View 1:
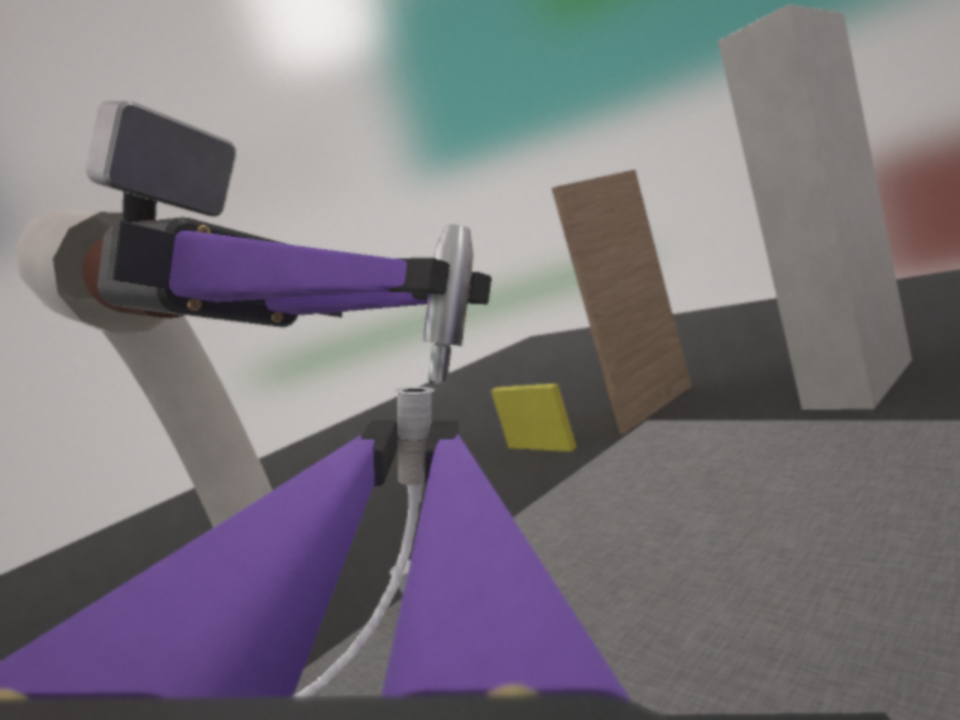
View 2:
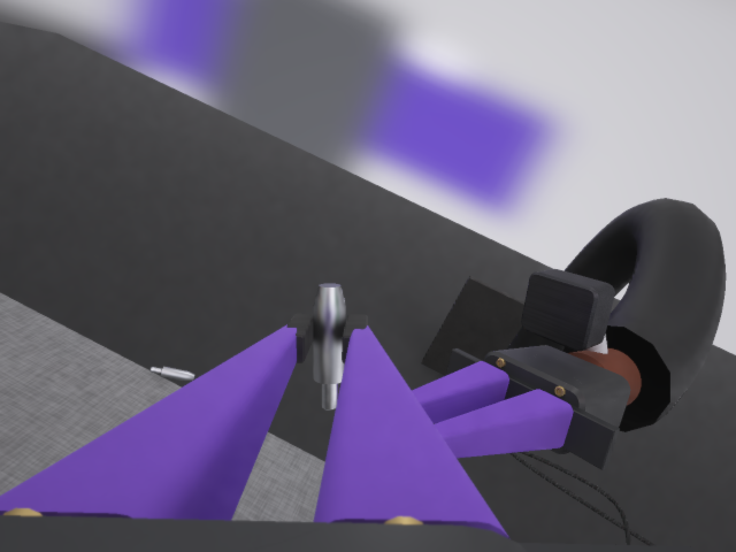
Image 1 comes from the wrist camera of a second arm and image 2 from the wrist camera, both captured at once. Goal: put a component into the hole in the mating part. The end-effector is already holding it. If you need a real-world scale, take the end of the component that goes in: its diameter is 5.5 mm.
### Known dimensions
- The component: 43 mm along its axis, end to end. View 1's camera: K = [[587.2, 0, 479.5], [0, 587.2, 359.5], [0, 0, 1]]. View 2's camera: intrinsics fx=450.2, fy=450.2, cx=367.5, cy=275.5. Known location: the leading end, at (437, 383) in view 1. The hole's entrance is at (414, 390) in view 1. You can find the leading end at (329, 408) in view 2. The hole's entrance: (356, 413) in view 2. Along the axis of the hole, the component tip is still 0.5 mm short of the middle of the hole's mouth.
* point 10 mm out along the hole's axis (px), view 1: (413, 352)
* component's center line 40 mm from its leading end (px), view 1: (456, 238)
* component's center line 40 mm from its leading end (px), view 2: (329, 294)
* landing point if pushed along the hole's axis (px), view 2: (329, 409)
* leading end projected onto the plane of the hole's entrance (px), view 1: (437, 385)
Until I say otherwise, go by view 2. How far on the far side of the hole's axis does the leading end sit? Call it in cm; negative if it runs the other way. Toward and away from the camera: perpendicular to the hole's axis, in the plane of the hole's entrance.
-0.09
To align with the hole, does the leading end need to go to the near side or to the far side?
far side
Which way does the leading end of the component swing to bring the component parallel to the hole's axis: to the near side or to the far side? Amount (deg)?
far side, 1 degree
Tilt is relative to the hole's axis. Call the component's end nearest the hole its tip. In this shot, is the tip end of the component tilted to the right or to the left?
It's tilted to the right.
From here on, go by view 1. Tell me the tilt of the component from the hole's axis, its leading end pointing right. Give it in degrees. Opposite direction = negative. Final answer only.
-8
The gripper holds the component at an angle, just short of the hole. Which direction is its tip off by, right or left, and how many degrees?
Left, 8 degrees
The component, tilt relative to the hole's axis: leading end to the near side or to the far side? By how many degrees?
near side, 7 degrees
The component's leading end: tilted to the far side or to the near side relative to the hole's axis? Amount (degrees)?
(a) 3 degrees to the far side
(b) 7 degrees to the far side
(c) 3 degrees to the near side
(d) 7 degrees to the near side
d
